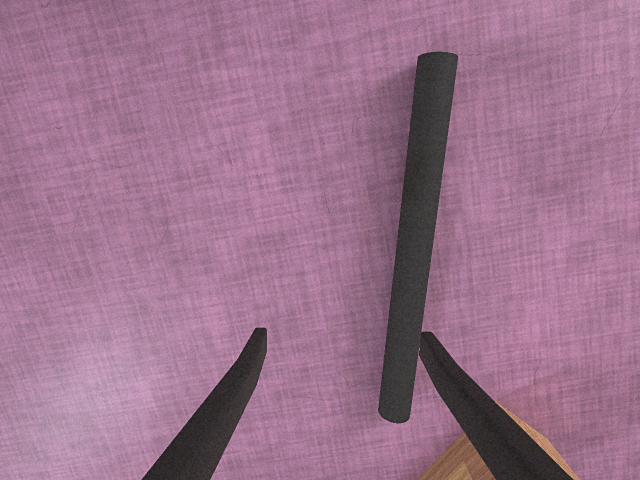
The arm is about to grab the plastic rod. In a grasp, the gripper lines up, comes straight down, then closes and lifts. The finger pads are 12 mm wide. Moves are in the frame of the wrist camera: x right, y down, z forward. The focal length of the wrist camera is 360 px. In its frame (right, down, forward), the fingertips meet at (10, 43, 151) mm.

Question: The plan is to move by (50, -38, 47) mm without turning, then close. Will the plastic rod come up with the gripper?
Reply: Yes.
